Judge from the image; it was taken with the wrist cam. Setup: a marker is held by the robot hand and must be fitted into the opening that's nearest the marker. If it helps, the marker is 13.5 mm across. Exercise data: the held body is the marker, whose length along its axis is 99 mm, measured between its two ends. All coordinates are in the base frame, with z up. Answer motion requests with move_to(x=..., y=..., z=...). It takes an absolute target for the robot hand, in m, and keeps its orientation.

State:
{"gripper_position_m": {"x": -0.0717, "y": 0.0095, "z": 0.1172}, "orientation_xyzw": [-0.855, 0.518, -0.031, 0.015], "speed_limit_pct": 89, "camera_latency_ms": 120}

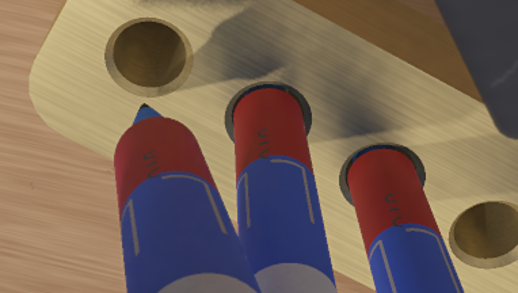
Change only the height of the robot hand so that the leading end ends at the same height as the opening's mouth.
move_to(x=-0.0717, y=0.0095, z=0.1124)
